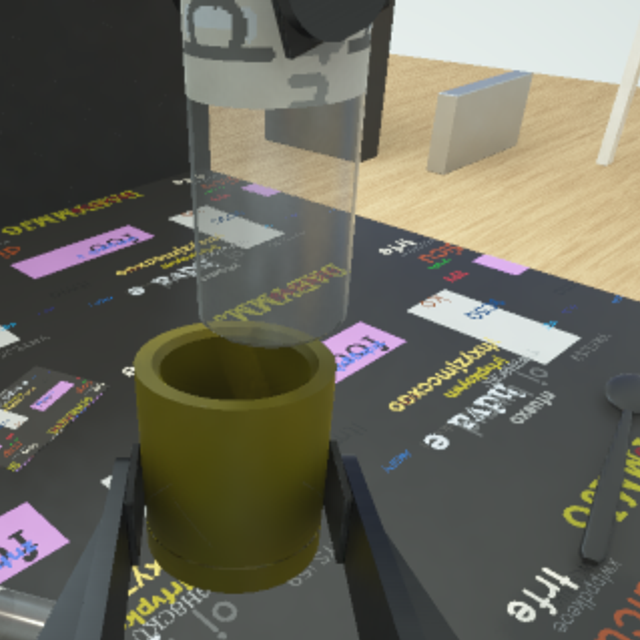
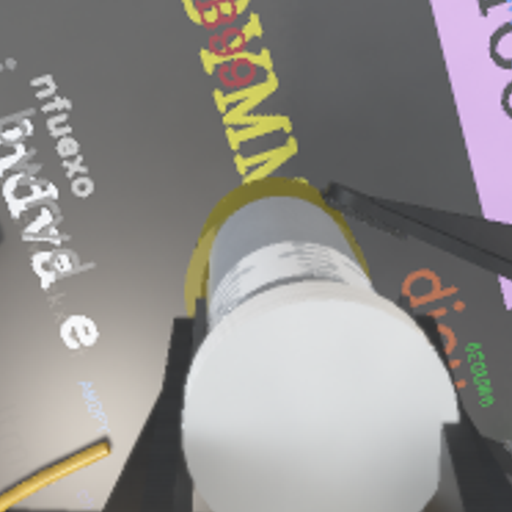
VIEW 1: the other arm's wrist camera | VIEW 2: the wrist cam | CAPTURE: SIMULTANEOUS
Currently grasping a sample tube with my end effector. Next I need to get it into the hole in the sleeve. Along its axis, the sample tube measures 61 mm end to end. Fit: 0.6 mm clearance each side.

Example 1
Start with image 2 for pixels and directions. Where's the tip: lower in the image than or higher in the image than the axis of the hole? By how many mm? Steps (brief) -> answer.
Tip at [278, 264], hole at [277, 294]
Gap along the axis ≈ 6.0 mm
Pushed straight in, it lands at [278, 257]
Its miss has a component of 36.9 px up in the image
Scale that way ≈ 6.08 px/mm
Offset = 36.9 / 6.08 = 6.1 mm
Answer: Higher, 6.1 mm

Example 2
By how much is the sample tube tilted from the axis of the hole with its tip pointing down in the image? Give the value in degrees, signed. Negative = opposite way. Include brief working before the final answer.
Tip at [278, 264]
50 mm back along its center line: [309, 387]
If it were straight, that would be at [286, 361]
The difference has a component of 26.6 px down in the image
At about 9.15 px/mm, that's 26.6 / 9.15 = 2.9 mm
Its tail end leans asin(2.9 / 50) = 3° that way, so its tip points up in the image
Answer: -3

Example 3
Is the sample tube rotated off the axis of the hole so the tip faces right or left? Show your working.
Tip at [278, 264]
50 mm back along its center line: [309, 387]
If it were straight, that would be at [286, 361]
The difference has a component of 23.8 px right
At about 9.56 px/mm, that's 23.8 / 9.56 = 2.5 mm
Its tail end leans asin(2.5 / 50) = 3° that way, so its tip points left
Answer: Left
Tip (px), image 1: [272, 315]
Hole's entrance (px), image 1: [234, 360]
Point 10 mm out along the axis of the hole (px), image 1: [235, 295]
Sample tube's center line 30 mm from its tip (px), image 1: [275, 89]
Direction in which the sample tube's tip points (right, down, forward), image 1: [0.04, 0.79, 0.62]
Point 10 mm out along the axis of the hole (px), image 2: [278, 309]
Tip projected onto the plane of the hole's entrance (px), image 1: [270, 352]

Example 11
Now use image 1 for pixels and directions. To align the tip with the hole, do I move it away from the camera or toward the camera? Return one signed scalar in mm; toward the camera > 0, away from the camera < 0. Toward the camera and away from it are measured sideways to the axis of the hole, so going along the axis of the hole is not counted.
2.8

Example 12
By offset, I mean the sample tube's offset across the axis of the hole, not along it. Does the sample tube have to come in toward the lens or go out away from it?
in
